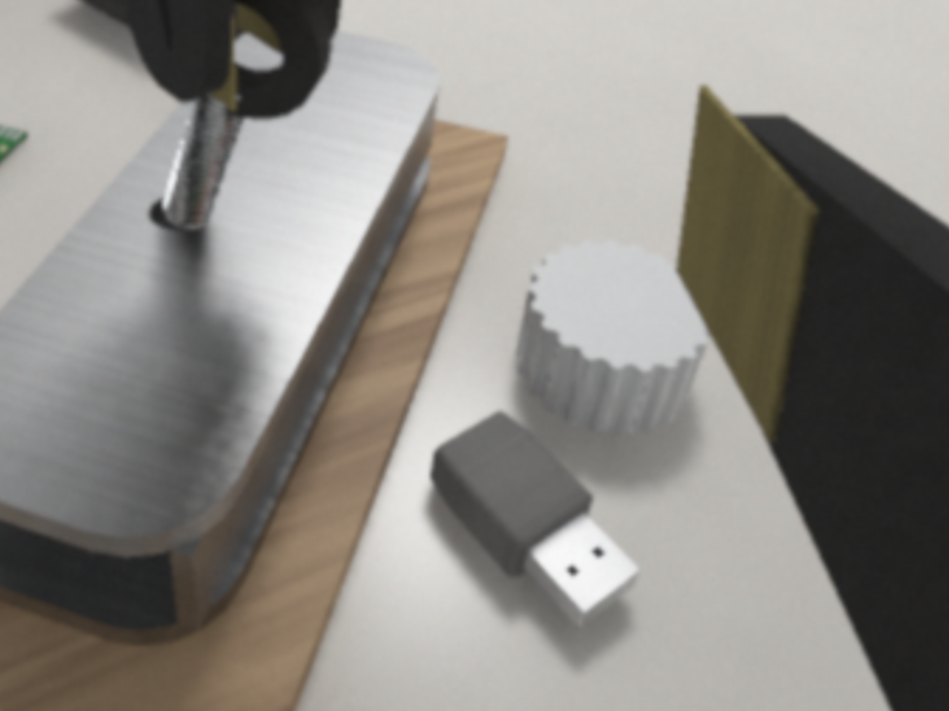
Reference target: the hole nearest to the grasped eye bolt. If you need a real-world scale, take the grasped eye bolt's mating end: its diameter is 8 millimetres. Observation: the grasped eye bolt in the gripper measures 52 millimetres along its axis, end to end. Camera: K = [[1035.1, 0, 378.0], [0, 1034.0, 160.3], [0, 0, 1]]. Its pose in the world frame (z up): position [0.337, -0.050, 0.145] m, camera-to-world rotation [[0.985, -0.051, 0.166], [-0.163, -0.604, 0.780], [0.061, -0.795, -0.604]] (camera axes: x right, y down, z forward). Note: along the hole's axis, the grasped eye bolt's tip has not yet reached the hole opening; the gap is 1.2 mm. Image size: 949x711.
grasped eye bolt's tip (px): (187, 211)
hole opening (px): (176, 211)
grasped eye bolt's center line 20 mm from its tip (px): (213, 129)
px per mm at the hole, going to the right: 6.1
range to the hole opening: 17.7 cm
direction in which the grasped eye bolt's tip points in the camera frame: [-0.32, 0.66, 0.68]
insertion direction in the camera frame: [-0.06, 0.80, 0.60]
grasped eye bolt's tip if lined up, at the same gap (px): (175, 206)
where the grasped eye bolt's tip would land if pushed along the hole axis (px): (187, 217)
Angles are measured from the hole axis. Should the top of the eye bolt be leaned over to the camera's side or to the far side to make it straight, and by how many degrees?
To the far side, 11 degrees.
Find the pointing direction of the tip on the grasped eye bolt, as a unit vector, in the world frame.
[-0.24, 0.19, -0.95]
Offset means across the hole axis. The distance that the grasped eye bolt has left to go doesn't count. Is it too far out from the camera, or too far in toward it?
Too far in toward the camera, 1.6 mm.
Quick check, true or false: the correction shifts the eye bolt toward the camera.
False
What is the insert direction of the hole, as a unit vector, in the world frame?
[0.00, 0.00, -1.00]
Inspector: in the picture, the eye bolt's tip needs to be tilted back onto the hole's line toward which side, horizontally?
Right
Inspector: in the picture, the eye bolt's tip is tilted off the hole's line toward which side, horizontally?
Left
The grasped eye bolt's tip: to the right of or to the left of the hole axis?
right
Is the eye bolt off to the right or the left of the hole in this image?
The right
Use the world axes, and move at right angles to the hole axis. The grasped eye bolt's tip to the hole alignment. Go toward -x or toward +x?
-x
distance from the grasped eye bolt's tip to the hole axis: 2.4 mm
